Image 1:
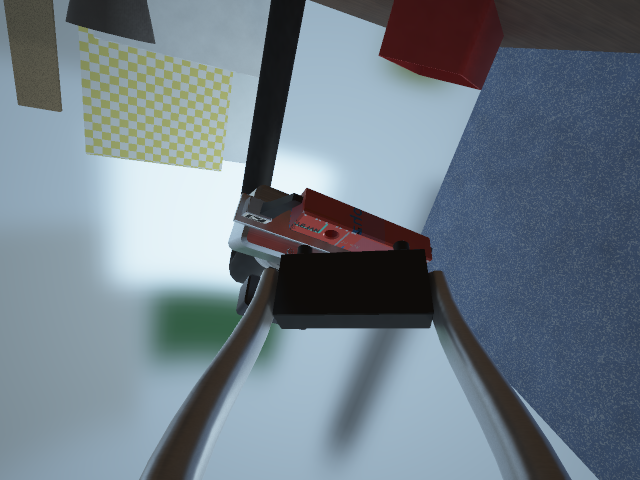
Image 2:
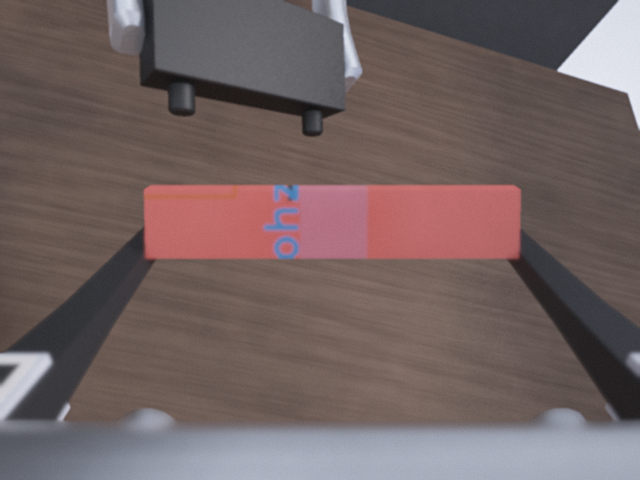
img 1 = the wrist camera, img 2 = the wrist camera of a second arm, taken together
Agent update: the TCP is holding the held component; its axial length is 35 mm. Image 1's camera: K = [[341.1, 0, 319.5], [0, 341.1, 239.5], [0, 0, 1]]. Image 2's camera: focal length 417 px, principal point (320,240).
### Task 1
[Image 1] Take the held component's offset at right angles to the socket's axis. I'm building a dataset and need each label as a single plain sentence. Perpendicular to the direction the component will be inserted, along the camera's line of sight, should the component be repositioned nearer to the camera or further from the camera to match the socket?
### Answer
It should be repositioned further from the camera.

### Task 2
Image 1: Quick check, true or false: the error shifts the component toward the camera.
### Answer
True

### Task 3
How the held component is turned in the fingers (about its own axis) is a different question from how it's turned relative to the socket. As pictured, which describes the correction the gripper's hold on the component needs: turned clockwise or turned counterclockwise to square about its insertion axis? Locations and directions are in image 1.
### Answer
It needs to be turned clockwise.

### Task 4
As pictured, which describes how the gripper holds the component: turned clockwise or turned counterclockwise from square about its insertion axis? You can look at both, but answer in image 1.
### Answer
It's held turned counterclockwise from square.

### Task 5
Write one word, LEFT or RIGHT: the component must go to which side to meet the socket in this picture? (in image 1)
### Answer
RIGHT

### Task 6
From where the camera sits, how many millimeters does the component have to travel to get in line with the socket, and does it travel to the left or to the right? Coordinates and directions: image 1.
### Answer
6.1 mm, to the right

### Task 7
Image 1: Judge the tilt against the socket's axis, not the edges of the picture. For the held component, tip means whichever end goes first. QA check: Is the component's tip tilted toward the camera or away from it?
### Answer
The tip is tilted 3° away from the camera.

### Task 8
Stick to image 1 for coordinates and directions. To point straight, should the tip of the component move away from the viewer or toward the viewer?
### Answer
toward

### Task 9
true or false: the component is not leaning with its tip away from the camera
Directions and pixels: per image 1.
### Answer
false

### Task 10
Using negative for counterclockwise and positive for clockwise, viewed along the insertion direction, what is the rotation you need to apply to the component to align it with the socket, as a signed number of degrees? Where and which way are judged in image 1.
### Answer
+38°
